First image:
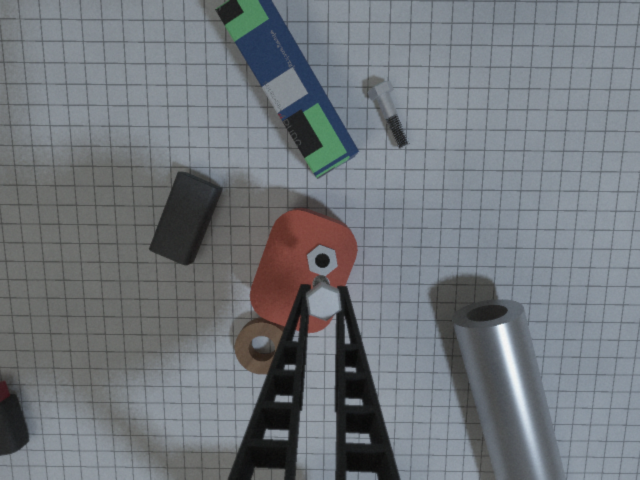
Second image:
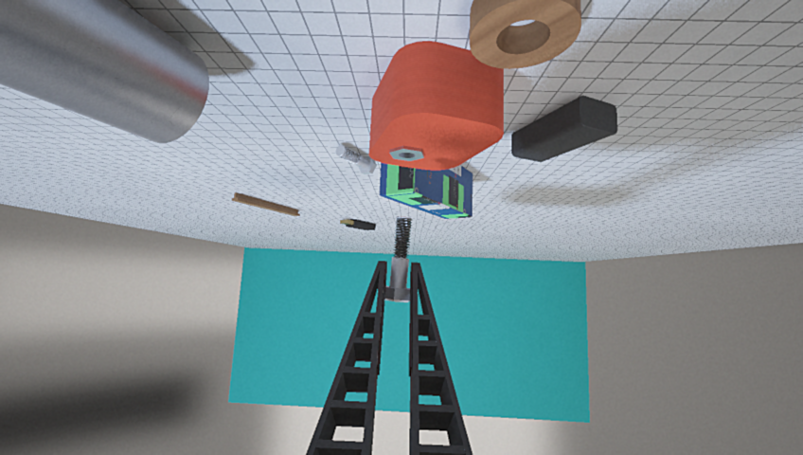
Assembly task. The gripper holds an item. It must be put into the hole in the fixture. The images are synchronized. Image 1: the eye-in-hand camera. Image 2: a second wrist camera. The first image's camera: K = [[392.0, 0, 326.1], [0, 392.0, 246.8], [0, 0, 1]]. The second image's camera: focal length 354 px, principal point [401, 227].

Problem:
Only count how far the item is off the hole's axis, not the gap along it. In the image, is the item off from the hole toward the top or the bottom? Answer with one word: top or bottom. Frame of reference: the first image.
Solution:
bottom
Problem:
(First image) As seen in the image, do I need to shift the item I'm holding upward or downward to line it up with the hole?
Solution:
upward
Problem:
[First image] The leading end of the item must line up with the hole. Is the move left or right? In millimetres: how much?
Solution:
0.1 mm right
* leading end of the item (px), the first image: [320, 282]
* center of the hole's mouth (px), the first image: [322, 260]
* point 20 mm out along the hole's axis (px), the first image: [321, 270]
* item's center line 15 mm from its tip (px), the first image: [322, 292]
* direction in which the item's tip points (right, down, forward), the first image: [-0.04, -0.12, 0.99]
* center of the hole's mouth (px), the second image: [406, 155]
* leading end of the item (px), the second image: [404, 217]
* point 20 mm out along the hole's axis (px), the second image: [404, 209]
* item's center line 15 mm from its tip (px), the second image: [400, 261]
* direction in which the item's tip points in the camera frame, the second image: [0.09, -0.99, 0.10]
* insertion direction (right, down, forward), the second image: [0.04, -0.99, 0.14]
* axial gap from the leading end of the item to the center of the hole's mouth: 23.6 mm
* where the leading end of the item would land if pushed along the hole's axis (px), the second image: [407, 151]
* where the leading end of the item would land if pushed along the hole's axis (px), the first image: [322, 269]
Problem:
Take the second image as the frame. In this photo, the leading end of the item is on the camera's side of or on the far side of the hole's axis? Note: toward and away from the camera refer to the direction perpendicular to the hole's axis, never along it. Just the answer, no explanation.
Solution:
camera's side
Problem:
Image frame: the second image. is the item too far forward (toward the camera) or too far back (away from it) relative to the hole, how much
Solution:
too far forward, 3.6 mm
